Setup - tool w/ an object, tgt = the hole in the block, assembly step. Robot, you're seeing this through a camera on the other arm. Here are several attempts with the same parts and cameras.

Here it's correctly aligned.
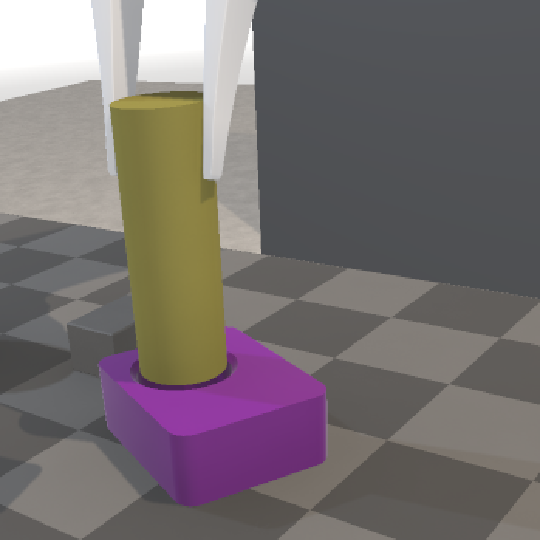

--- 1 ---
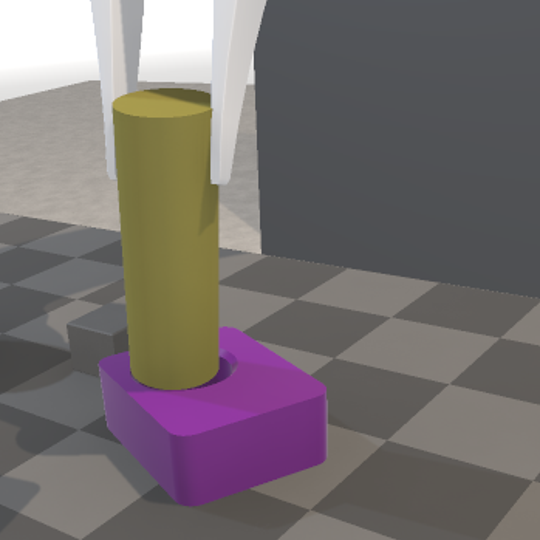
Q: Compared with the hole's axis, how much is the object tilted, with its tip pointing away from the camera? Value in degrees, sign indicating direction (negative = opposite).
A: 6
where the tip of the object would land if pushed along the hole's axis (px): (175, 371)

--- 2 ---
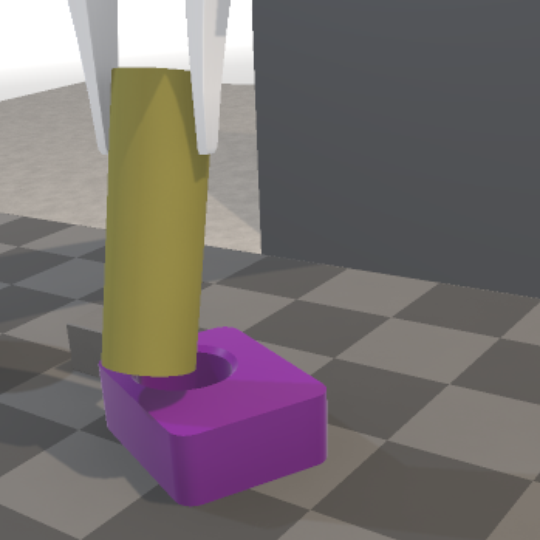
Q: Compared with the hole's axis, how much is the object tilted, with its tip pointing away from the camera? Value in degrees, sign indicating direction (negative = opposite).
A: -12
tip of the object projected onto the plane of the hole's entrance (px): (151, 394)

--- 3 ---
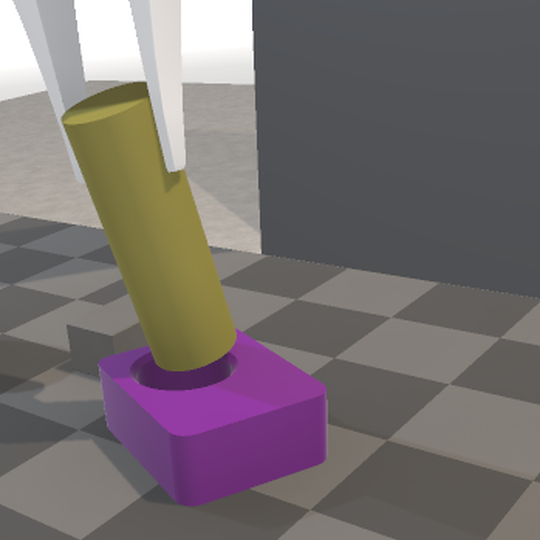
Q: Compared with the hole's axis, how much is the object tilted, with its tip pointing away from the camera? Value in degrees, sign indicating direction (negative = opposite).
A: 7
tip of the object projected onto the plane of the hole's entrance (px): (195, 356)

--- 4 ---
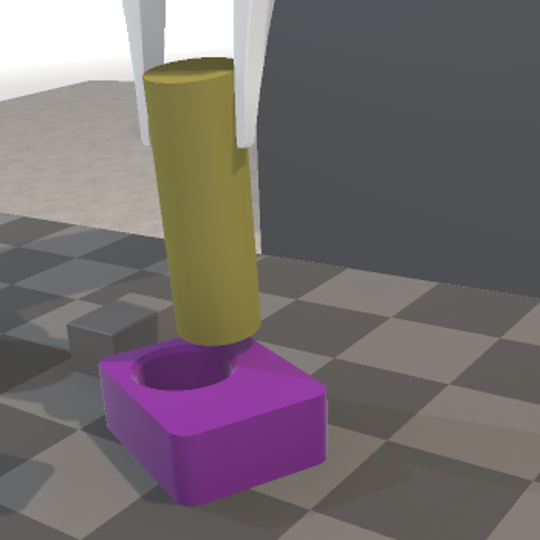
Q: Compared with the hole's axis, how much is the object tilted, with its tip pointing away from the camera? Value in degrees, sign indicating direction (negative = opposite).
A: 6
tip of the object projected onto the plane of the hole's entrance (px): (220, 343)

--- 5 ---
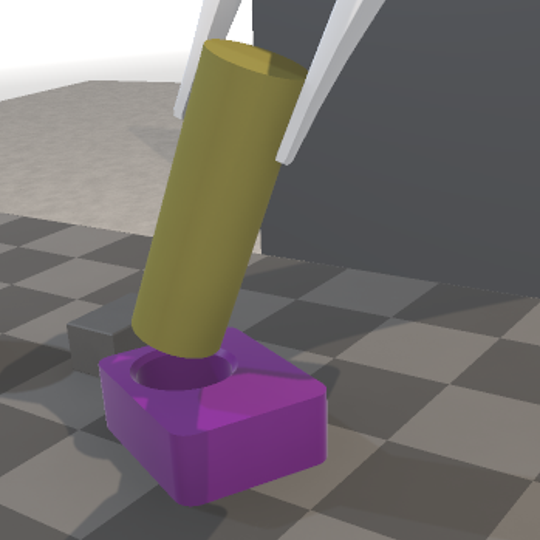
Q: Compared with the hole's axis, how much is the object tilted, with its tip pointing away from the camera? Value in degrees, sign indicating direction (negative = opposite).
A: 8
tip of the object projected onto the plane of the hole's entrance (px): (180, 379)

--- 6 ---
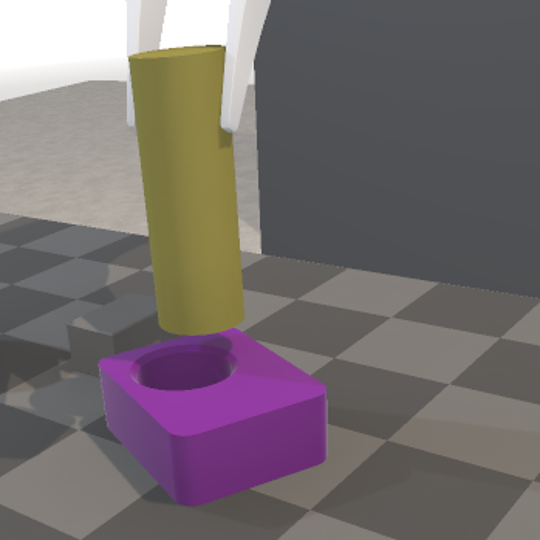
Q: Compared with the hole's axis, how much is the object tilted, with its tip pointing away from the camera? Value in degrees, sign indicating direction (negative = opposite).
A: -1
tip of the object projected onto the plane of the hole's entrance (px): (203, 348)
